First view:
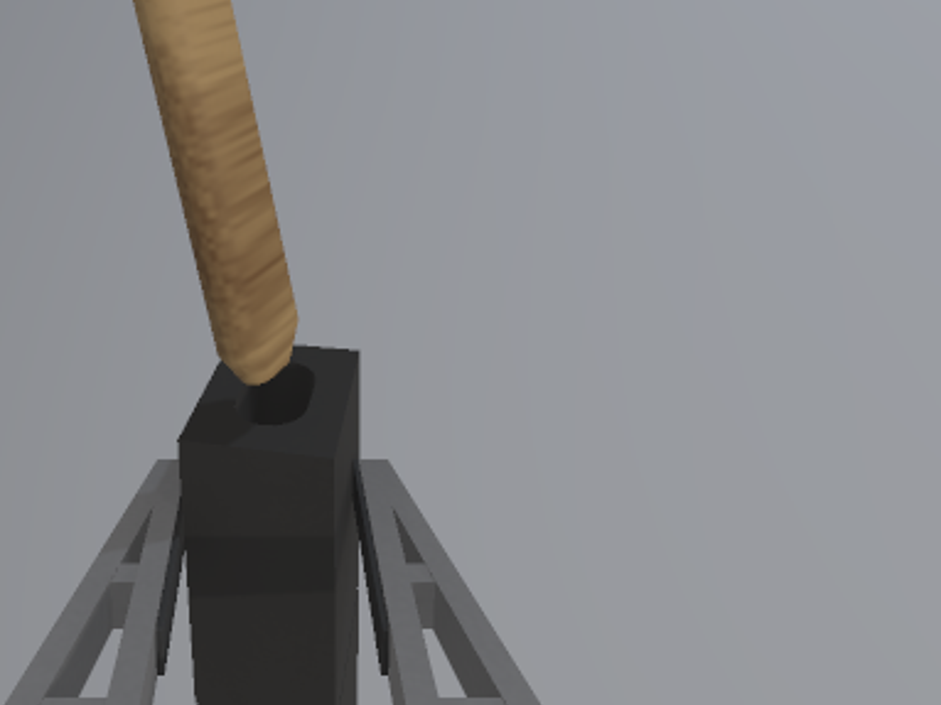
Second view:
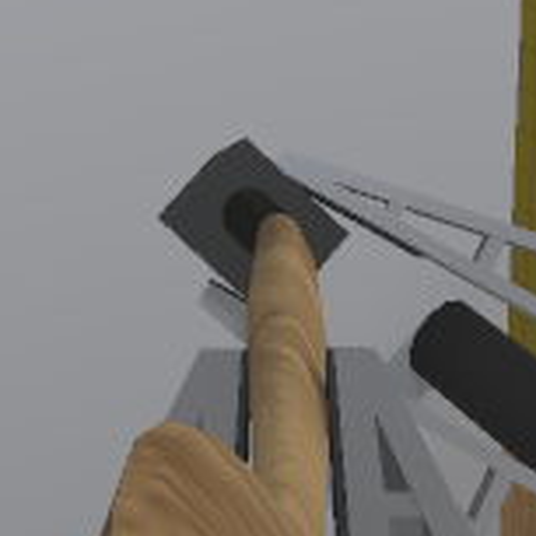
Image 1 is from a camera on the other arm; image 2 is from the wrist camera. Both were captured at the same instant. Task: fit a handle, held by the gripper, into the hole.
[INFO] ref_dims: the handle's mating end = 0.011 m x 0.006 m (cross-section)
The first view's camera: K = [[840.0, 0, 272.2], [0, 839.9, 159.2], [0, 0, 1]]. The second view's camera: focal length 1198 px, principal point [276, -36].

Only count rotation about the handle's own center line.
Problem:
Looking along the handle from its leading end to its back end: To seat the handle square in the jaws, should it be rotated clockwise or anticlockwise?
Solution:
anticlockwise
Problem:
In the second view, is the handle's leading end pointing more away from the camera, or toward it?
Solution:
away
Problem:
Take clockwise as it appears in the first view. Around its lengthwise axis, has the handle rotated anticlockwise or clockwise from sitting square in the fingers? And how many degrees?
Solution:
26° anticlockwise
